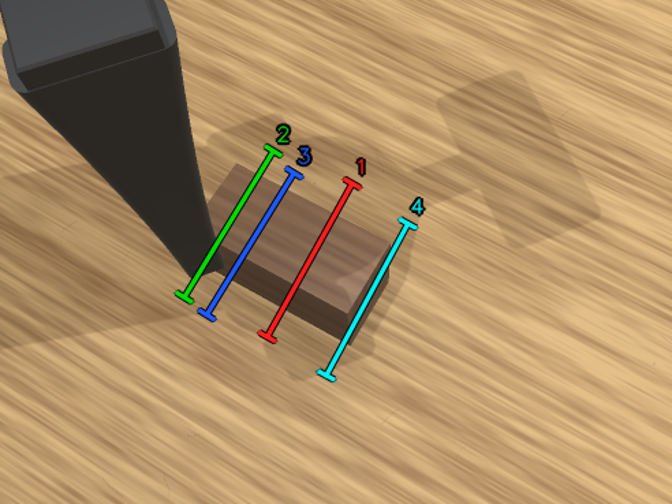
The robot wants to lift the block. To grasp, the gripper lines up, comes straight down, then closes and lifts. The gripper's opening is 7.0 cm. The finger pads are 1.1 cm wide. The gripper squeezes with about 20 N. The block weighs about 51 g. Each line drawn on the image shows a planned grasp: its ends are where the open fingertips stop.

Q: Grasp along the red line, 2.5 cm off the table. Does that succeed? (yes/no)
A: yes
